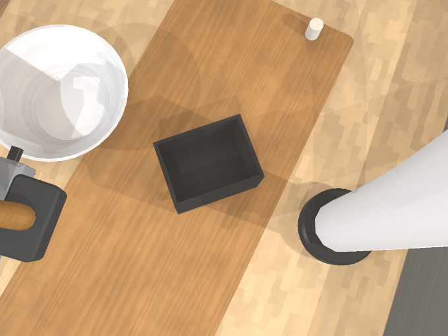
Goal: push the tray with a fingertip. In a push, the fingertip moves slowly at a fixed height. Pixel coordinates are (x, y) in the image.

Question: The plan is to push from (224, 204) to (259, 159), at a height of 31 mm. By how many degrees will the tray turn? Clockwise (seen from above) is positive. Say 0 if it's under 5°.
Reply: -22

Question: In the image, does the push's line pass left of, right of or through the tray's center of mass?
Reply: Right of it

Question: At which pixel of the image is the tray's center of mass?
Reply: (207, 167)
